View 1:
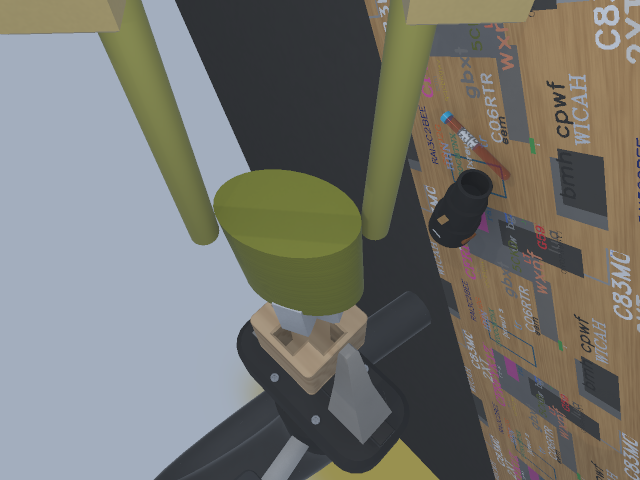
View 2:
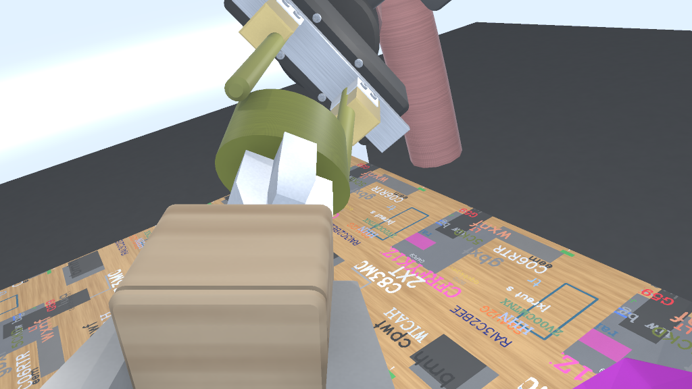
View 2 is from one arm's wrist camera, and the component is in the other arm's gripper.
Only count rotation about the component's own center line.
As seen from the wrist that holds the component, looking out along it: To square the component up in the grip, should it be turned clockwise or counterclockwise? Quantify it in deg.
Counterclockwise, 23°
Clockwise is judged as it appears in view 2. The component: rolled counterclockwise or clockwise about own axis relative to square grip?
Counterclockwise
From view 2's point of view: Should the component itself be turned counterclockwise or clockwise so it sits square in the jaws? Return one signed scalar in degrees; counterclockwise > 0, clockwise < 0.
-23
